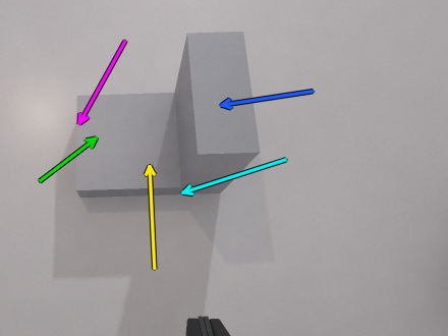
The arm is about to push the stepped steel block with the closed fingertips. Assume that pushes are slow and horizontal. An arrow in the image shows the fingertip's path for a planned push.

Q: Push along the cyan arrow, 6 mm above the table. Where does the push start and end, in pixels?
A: From [285, 159] to [183, 192]

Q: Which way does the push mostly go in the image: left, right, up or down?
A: left

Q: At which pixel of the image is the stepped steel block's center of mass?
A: [175, 132]

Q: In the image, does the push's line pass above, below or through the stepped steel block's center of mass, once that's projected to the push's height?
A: Below it

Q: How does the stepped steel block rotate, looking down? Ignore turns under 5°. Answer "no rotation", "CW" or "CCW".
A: CW
